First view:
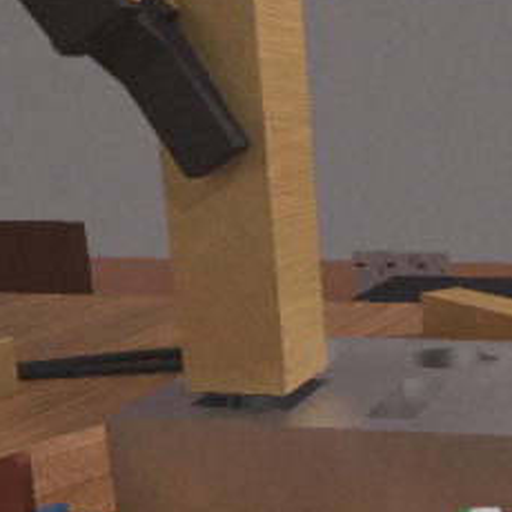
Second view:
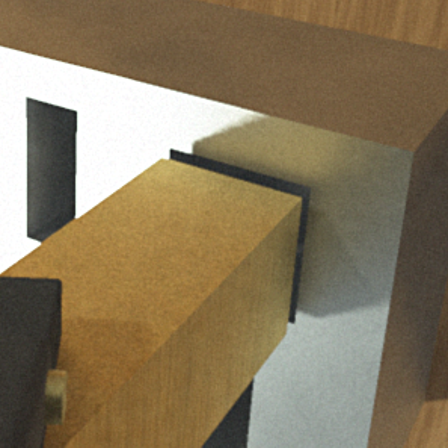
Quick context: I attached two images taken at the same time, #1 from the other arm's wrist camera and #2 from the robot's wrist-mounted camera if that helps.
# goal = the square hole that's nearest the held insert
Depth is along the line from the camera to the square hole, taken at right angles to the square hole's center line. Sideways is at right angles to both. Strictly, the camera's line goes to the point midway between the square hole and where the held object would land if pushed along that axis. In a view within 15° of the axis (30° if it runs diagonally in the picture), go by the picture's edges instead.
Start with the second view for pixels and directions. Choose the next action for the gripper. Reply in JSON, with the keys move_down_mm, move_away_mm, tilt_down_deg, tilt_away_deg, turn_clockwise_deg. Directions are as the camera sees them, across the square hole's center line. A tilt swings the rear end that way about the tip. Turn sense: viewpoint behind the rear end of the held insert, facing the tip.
{"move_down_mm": -0.2, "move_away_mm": 0.1, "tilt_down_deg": 0, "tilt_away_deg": 0, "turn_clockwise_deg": 0}

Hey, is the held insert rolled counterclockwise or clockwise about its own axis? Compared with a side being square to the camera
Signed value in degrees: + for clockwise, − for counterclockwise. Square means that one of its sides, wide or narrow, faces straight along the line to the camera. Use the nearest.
-34
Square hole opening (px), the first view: [261, 392]
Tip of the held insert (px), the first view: [259, 380]
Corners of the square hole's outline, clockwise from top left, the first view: [186, 406], [237, 376], [330, 379], [289, 410]
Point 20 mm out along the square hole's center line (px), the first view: [255, 321]
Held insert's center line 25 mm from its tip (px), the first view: [251, 291]
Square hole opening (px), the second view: [231, 235]
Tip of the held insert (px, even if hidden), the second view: [225, 243]
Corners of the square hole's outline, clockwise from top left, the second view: [169, 147], [311, 187], [294, 324], [162, 277]
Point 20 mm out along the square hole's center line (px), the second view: [180, 284]
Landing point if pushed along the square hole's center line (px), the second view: [232, 235]
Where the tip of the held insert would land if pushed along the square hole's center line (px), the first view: [260, 392]
